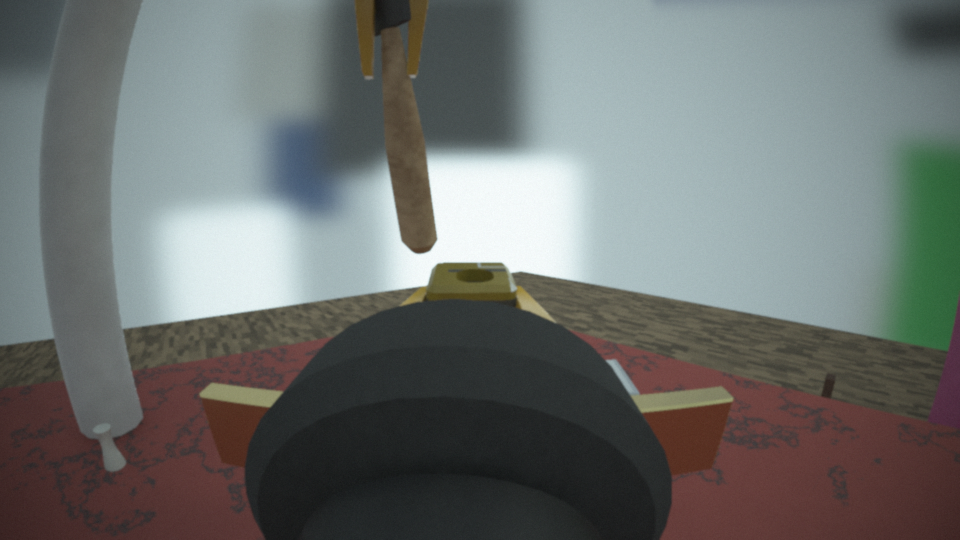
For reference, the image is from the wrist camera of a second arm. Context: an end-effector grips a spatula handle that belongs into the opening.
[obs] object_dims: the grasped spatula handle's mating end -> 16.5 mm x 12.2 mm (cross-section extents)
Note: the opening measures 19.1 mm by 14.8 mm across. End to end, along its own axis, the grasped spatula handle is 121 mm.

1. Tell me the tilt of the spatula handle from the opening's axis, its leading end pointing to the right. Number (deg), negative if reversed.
6
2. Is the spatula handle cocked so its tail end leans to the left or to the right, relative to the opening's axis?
left
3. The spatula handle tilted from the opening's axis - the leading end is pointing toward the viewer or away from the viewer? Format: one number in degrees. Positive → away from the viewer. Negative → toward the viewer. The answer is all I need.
11
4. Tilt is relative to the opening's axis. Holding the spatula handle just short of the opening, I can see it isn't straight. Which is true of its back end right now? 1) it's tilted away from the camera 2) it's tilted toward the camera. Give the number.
2
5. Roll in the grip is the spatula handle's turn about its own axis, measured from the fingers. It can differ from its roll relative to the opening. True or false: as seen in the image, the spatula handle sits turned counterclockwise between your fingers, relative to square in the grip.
True
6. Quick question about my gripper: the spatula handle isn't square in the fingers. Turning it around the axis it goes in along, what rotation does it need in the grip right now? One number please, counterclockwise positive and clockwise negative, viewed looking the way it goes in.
-22°
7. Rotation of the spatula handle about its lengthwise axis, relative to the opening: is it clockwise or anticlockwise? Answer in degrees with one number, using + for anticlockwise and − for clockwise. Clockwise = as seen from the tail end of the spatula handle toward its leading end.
30
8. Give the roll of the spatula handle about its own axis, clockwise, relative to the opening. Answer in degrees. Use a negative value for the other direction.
-30
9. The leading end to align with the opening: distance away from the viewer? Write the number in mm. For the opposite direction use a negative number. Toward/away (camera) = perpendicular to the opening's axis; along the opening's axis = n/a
3
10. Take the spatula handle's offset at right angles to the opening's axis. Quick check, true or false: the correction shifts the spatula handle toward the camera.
False
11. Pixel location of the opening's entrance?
(474, 275)
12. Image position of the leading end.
(420, 249)
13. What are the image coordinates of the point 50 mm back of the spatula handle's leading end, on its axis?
(401, 116)
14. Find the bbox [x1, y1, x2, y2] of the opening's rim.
[455, 268, 493, 282]
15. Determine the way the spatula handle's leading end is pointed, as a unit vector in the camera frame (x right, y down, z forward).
[0.09, 0.89, 0.45]
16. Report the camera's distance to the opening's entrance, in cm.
16.3 cm
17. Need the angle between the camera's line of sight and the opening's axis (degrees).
73°
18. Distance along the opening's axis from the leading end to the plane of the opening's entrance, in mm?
12 mm
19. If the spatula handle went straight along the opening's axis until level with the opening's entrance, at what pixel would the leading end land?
(421, 278)
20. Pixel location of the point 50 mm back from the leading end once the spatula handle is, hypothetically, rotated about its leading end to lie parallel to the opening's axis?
(418, 115)
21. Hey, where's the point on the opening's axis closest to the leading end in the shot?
(474, 246)
